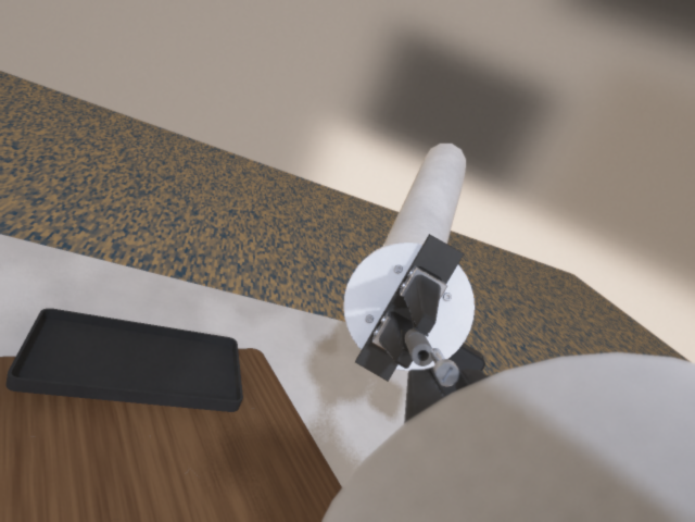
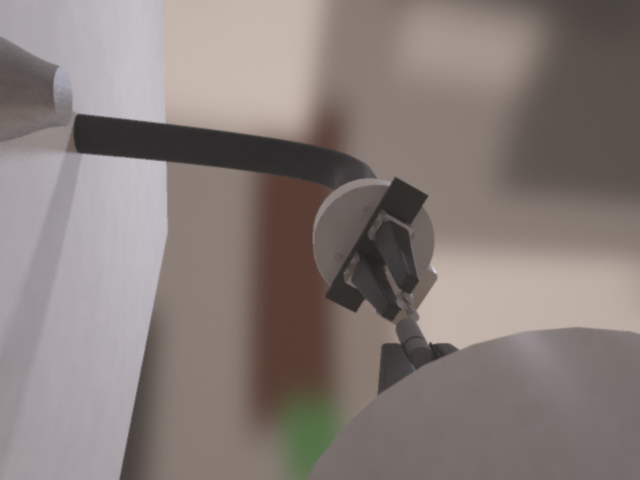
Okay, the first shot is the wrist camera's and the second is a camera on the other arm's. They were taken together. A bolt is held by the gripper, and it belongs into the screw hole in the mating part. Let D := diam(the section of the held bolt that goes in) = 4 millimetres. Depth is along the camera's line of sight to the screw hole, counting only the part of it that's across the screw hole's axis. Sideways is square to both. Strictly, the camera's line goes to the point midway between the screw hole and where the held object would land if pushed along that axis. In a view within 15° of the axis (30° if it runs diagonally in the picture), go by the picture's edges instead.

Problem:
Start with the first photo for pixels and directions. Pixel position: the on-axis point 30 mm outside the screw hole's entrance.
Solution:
[438, 386]
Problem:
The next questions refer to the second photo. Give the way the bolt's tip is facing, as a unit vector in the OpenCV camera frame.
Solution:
[-0.02, 0.20, -0.98]
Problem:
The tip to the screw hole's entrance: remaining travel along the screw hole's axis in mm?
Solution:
7.3 mm
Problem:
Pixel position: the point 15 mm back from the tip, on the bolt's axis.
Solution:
[407, 304]
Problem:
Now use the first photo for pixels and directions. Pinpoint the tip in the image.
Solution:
[435, 353]
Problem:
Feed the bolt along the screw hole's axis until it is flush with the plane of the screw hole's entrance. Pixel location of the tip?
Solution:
[432, 346]
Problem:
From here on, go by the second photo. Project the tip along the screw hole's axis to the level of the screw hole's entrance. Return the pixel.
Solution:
[418, 325]
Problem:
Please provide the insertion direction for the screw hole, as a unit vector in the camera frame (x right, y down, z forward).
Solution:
[0.00, 0.25, -0.97]
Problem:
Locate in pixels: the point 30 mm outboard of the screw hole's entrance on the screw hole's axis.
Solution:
[393, 299]
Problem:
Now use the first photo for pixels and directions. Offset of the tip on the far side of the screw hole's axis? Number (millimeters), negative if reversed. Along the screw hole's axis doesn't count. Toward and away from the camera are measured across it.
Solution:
-1.4
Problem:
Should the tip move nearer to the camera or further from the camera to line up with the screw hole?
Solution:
further
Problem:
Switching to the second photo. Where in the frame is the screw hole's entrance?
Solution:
[406, 328]
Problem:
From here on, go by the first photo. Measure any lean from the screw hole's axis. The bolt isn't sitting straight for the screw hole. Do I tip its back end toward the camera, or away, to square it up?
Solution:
Away
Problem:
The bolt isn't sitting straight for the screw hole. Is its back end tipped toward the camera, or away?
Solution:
Toward
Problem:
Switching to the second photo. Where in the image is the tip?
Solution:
[414, 317]
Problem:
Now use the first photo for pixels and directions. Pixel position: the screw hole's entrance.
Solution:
[423, 355]
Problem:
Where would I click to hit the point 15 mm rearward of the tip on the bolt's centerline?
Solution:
[442, 365]
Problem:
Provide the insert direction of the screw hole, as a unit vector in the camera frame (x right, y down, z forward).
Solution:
[0.01, -0.13, 0.99]
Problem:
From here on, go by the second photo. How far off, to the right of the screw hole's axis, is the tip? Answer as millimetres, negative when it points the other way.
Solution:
4.5
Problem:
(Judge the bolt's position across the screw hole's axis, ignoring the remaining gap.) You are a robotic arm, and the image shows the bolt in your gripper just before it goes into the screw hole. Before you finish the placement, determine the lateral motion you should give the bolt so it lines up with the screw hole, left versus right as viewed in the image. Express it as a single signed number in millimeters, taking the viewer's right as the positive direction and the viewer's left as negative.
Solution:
-4.5 mm
